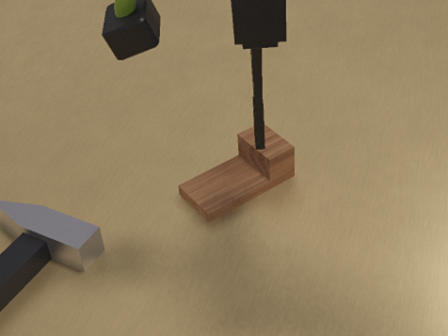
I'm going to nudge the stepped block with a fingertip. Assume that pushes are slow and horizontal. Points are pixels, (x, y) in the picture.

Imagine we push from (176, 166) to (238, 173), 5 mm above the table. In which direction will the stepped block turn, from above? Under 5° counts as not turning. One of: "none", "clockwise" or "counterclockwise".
counterclockwise
